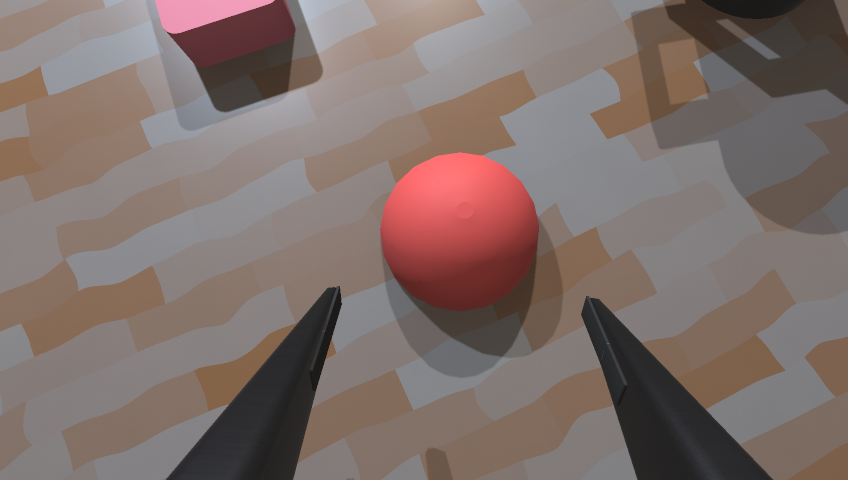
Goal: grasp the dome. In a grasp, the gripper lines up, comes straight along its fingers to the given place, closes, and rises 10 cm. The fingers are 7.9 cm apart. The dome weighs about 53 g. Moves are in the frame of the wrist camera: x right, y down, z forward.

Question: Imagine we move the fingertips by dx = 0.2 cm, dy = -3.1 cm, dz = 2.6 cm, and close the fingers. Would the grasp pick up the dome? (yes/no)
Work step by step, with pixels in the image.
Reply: Open fingertips: (357, 206) and (562, 214)
Their height above the table: 2.8 cm
Way in: clear.
The fingers overlap it by 1.2 cm from their tips.
They meet a corner or a slope.
That's too steep for friction to hold.
Answer: no

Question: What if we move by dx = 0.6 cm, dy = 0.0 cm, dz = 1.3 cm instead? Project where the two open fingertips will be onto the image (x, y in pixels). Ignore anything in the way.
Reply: (365, 290) and (588, 299)

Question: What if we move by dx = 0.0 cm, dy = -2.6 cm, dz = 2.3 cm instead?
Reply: (352, 218) and (560, 226)
